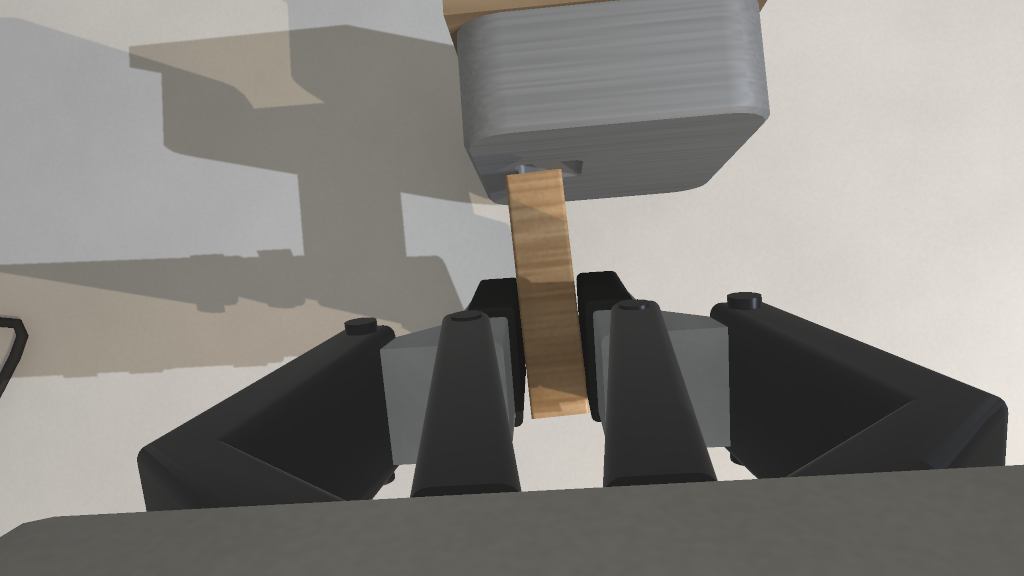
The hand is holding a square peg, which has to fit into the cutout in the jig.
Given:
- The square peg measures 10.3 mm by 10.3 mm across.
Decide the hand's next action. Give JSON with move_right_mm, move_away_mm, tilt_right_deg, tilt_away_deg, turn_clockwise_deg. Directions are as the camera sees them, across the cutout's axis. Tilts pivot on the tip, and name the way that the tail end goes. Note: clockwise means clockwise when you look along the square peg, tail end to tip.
{"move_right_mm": 3.0, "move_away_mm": 0.2, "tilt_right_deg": -2, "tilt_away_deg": 0, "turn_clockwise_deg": 0}
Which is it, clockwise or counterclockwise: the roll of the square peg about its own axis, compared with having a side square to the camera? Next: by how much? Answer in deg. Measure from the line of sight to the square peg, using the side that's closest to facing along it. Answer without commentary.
0°
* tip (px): (533, 178)
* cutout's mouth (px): (549, 170)
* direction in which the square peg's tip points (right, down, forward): [-0.11, -0.99, 0.08]
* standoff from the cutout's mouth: 1.3 mm
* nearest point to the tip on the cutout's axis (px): (549, 177)
